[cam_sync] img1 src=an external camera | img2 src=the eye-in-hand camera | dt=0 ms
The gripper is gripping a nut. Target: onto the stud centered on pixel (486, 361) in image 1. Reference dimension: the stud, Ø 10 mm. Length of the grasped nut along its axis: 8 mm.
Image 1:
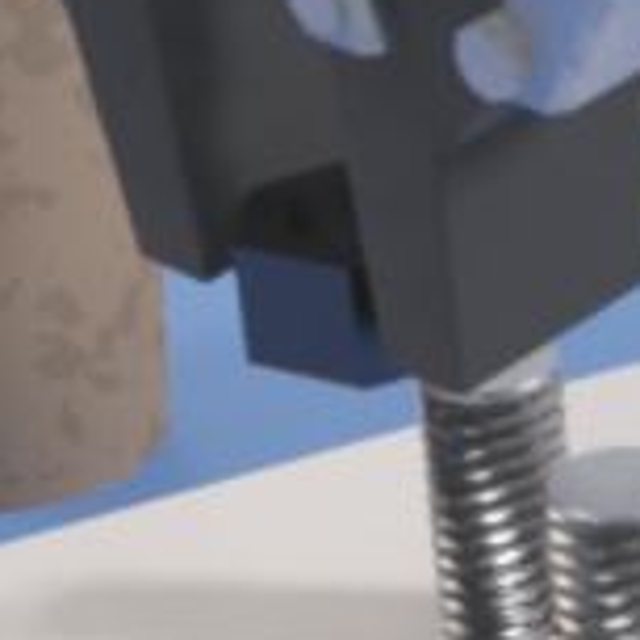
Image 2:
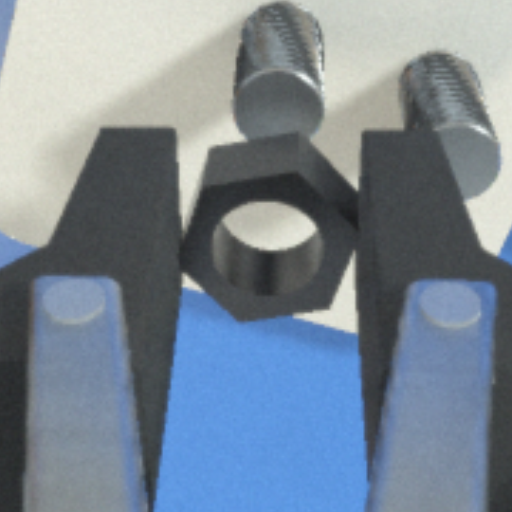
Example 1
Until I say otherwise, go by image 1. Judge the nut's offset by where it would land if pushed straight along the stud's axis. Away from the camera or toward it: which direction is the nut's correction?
Away from the camera.
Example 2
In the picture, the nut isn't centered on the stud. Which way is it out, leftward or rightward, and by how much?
Leftward, 6.8 mm
